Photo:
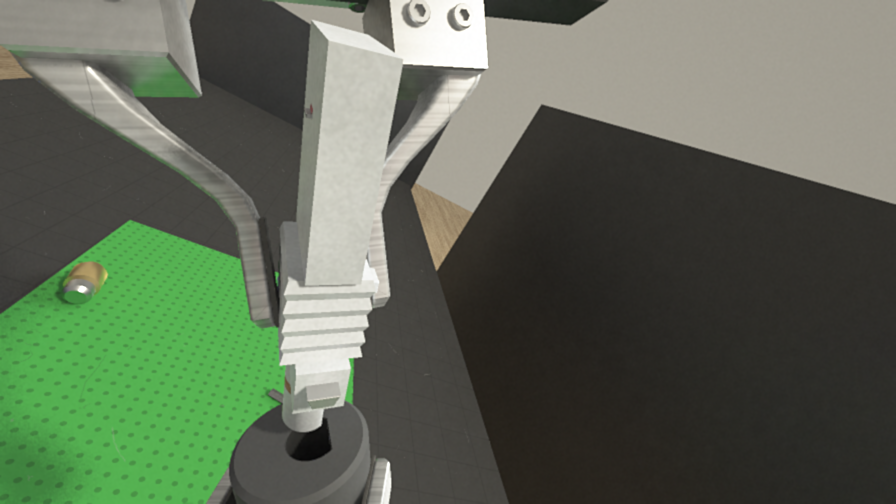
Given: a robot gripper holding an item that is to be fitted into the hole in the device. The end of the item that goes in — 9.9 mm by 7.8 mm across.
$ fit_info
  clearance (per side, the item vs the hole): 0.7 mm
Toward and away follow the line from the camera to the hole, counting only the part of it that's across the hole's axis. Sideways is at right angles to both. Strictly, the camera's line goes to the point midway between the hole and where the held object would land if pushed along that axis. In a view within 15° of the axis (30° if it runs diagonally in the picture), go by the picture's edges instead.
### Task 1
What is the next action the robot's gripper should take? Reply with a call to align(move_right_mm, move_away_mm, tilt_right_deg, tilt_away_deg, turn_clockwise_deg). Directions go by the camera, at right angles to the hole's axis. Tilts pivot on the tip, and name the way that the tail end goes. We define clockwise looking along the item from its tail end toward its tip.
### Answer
align(0.6, -3.3, -9, 11, 0)
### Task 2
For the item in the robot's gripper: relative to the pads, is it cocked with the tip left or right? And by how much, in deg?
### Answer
left, 10°
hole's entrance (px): (312, 437)
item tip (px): (305, 412)
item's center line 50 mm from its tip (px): (329, 219)
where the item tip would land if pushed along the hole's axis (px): (308, 427)
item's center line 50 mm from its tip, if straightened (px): (271, 198)
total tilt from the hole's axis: 15°
